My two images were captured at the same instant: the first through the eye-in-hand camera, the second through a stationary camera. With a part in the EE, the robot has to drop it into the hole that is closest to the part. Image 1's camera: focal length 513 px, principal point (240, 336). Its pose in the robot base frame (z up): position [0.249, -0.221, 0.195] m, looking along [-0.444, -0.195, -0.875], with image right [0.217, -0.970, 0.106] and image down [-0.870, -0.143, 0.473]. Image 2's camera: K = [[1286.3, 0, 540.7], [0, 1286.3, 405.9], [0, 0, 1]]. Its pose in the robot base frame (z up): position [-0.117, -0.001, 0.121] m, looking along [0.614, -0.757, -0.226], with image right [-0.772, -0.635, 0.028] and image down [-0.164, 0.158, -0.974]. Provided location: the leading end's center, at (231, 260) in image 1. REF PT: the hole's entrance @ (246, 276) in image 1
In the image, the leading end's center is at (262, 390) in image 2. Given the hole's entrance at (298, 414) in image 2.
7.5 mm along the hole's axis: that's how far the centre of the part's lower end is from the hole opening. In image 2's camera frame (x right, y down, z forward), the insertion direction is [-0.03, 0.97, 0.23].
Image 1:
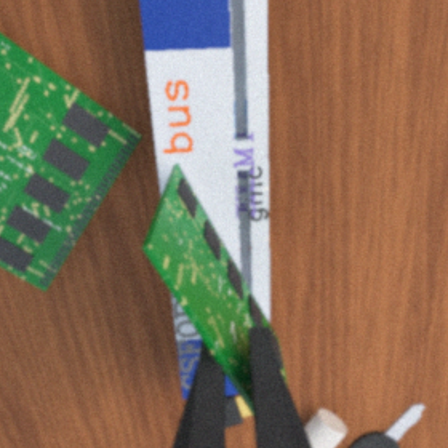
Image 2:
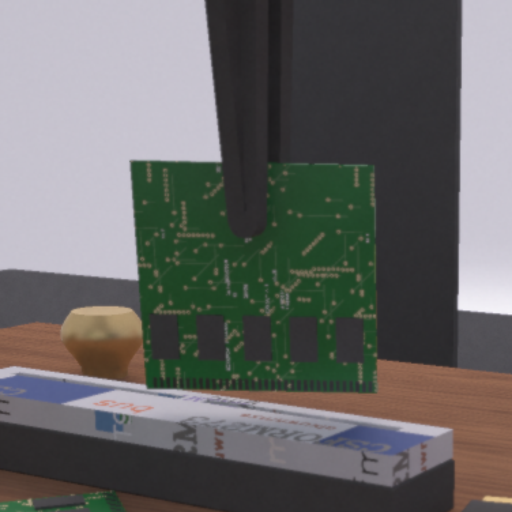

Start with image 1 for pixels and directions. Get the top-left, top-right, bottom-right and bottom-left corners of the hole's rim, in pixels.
(237, 170), (248, 170), (254, 363), (244, 364)
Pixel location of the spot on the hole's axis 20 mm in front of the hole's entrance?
(253, 299)
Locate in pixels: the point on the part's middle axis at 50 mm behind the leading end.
(234, 337)
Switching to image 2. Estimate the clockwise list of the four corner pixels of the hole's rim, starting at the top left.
(200, 401), (207, 399), (402, 427), (396, 430)
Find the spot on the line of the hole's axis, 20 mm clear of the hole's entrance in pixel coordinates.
(297, 351)
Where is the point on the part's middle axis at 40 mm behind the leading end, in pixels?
(256, 263)
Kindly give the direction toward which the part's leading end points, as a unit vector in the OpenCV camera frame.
[-0.03, 0.95, 0.31]
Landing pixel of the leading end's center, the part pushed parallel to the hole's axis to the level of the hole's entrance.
(262, 414)
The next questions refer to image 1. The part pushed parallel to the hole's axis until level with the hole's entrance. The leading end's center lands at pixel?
(229, 253)
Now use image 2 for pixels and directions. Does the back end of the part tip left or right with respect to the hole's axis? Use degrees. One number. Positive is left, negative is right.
1
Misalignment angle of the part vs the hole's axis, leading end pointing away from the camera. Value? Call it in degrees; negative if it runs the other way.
5
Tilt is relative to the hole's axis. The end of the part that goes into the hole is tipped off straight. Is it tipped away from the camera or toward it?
away
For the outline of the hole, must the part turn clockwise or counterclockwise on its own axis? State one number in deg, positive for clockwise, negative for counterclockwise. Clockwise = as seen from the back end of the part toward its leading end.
26
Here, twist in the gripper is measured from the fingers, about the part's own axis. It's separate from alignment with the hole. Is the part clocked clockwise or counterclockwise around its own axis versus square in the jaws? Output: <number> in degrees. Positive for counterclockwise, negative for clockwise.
26
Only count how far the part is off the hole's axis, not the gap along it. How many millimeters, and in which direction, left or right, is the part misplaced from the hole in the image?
10.7 mm, left
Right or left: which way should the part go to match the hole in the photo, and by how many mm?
Right, 10.7 mm
